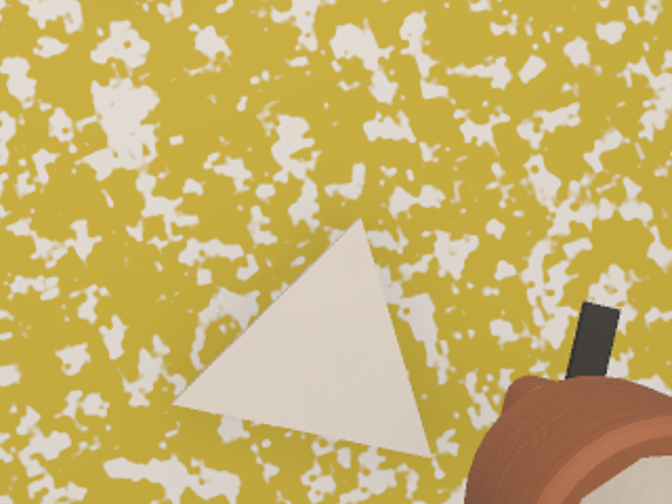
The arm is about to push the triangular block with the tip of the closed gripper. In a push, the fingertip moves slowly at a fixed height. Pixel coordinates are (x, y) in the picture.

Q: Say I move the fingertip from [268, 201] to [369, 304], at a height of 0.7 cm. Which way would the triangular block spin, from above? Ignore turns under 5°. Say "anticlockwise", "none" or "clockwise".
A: clockwise
